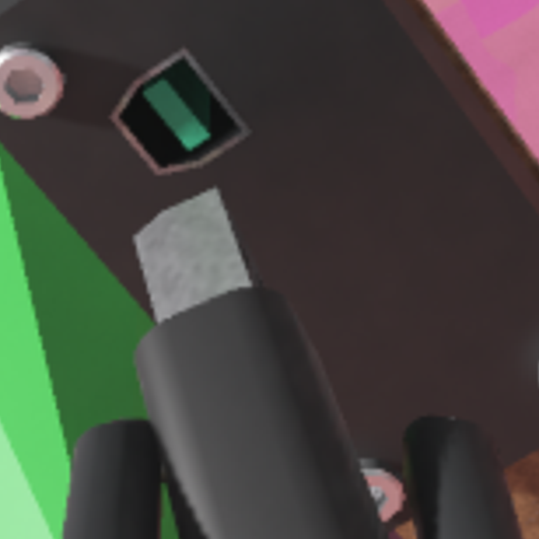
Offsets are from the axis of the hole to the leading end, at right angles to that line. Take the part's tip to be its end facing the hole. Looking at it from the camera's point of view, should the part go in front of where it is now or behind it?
front

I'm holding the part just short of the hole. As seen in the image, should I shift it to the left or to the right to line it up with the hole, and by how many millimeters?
To the left, 2 mm

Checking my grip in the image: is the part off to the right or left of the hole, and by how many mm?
Right, 2 mm

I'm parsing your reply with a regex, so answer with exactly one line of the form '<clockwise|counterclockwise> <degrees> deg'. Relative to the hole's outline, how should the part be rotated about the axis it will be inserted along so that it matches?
counterclockwise 13 deg

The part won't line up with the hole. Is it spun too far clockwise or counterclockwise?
It's spun 13° too far clockwise.

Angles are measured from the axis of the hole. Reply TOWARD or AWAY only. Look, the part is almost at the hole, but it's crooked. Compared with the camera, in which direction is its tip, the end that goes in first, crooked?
TOWARD

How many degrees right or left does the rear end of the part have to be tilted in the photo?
14° left.

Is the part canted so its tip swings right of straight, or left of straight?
Left

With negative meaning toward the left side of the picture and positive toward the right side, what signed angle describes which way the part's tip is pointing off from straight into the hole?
-14°
